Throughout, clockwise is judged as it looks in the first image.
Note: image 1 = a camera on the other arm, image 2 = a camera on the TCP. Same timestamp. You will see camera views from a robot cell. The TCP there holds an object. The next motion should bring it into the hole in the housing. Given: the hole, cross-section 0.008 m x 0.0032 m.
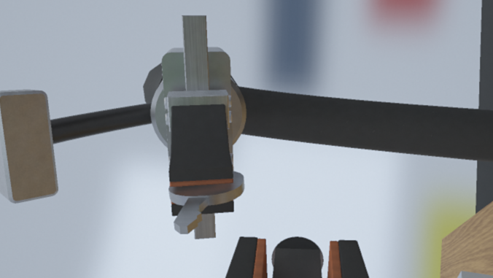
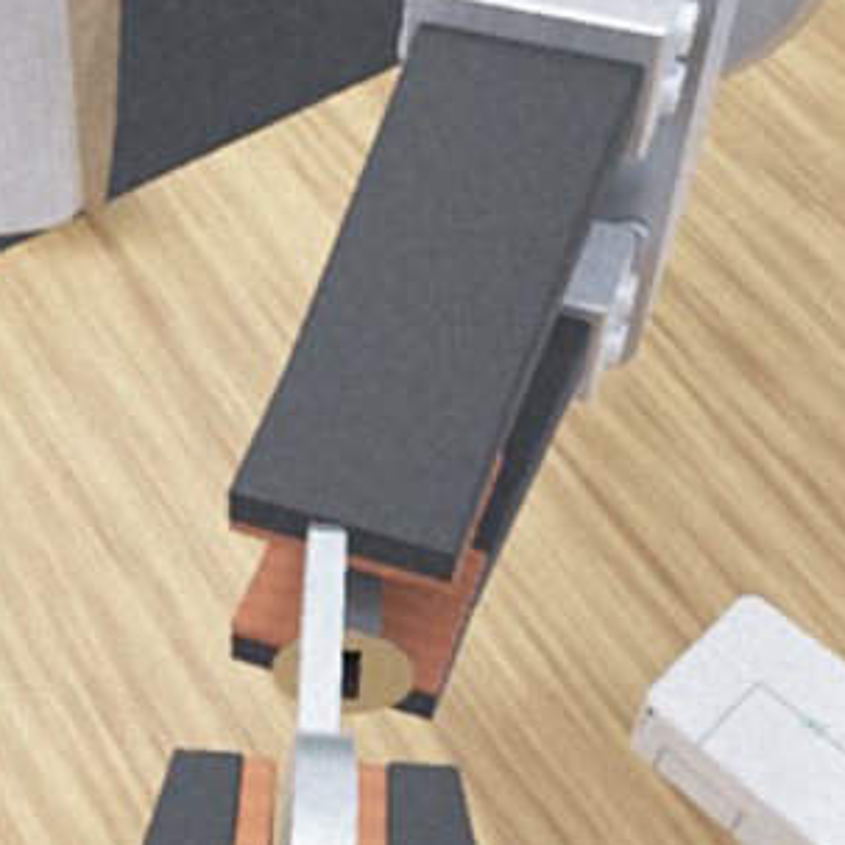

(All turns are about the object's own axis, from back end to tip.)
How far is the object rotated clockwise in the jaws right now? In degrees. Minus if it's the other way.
-4
